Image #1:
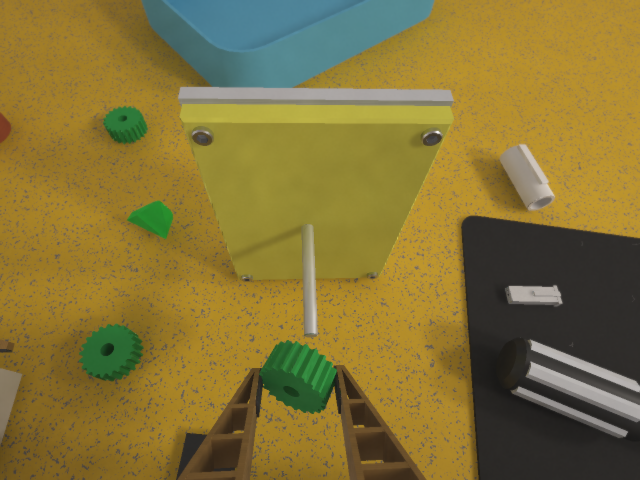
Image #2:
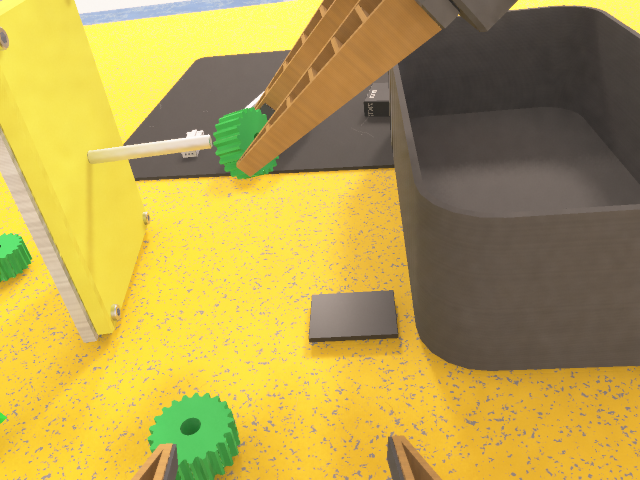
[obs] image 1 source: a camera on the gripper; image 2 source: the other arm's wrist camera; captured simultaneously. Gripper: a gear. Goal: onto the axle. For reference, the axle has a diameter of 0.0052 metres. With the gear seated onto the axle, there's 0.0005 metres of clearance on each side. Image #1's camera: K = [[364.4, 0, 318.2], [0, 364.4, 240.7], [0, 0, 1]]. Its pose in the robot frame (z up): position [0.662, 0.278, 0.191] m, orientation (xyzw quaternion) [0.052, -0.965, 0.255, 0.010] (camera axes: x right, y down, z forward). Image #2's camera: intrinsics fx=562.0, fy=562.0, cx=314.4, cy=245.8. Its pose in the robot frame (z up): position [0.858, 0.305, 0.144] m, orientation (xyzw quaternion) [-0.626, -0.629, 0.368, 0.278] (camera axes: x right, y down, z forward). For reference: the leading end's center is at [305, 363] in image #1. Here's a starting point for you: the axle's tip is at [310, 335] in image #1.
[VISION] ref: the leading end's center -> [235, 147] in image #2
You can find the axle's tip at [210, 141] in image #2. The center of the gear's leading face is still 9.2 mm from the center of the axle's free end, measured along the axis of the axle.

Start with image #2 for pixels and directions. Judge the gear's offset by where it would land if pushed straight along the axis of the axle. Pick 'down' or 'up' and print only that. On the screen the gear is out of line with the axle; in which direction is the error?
down
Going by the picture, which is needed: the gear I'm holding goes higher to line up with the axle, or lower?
higher
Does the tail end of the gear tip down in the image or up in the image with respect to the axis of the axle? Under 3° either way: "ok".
Up
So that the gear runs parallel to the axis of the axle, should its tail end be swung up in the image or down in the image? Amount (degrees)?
6° down
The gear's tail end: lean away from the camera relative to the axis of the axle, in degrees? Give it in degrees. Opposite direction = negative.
-32
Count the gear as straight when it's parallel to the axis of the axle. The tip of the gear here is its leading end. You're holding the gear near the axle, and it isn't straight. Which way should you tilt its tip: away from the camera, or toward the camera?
toward
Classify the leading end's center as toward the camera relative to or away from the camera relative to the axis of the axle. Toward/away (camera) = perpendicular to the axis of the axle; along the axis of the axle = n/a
Toward
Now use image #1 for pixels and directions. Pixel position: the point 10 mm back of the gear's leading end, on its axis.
[292, 388]
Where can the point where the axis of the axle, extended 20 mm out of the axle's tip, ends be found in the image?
[312, 394]
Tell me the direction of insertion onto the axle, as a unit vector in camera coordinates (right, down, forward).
[-0.04, -0.87, 0.49]
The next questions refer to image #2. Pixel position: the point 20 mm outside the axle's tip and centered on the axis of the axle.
[262, 134]
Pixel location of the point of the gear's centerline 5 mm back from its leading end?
[246, 144]
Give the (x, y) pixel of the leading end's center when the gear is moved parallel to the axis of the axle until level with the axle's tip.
[212, 150]
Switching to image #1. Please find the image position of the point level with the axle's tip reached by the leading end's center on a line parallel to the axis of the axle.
[304, 338]
